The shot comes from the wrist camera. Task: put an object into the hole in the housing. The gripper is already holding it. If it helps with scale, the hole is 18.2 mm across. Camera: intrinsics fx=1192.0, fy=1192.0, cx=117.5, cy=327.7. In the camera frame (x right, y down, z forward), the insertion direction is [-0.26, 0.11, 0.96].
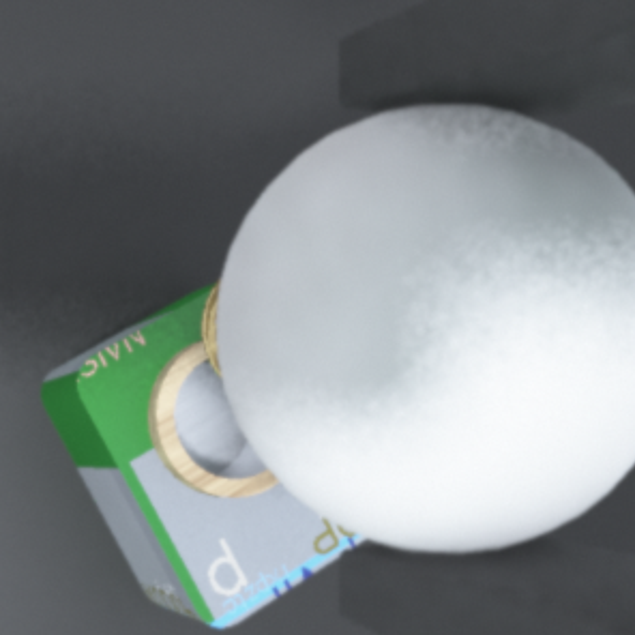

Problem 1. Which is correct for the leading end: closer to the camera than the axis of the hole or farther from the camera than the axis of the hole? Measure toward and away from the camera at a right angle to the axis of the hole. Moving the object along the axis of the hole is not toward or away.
closer
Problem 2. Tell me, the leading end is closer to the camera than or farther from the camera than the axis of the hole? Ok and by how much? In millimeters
closer, 6.8 mm
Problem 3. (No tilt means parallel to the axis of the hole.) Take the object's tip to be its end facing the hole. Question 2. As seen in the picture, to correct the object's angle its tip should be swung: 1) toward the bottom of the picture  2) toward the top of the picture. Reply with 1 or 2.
1
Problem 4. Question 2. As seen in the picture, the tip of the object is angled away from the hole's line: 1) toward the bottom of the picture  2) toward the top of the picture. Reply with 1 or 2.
2
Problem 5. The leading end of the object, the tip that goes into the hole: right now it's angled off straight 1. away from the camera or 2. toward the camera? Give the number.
1
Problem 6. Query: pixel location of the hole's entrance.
(234,415)
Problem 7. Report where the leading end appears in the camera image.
(267,328)
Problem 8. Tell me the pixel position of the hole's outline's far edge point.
(291,404)
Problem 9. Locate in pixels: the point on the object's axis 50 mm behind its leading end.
(514,328)
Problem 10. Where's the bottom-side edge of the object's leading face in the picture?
(277,393)
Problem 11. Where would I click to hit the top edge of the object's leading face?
(257,262)
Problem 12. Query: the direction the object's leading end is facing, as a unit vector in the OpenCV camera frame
[-0.25, 0.00, 0.97]
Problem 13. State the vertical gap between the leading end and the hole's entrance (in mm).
34.1 mm
